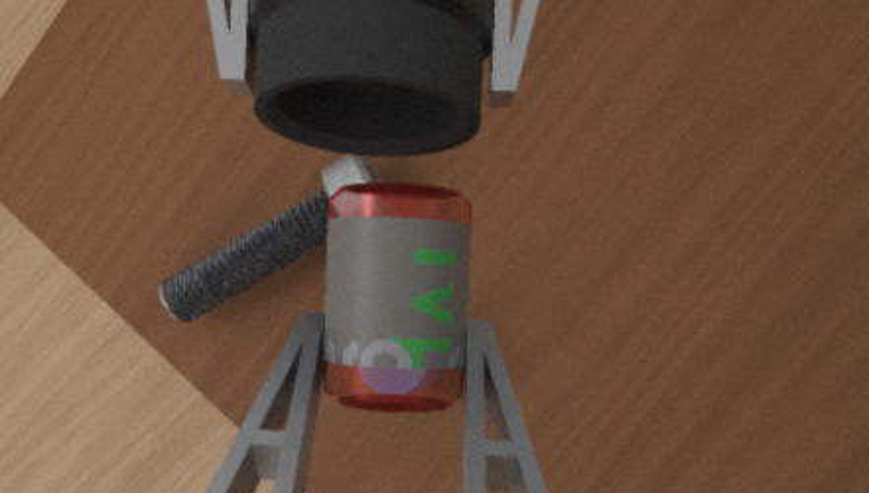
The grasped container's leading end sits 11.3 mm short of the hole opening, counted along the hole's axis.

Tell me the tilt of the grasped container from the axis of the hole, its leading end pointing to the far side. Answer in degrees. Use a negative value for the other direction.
-8
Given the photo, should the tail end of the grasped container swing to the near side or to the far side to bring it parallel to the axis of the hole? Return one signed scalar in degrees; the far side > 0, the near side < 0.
-8
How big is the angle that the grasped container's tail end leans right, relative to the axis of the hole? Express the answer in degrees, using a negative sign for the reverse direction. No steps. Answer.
0
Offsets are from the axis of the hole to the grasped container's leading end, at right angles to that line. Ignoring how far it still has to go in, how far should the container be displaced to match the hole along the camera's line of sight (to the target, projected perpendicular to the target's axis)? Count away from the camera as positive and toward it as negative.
-3.0 mm
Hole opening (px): (368, 121)
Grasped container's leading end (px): (401, 191)
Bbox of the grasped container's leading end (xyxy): [340, 182, 461, 198]
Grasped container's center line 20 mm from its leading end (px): (397, 302)
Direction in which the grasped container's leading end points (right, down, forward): [0.05, -0.99, -0.10]
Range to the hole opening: 14.4 cm
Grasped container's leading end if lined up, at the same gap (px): (365, 184)
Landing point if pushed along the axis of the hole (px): (404, 130)
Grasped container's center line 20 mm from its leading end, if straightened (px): (396, 301)
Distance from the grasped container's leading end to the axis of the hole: 7.2 mm
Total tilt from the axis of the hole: 8 degrees
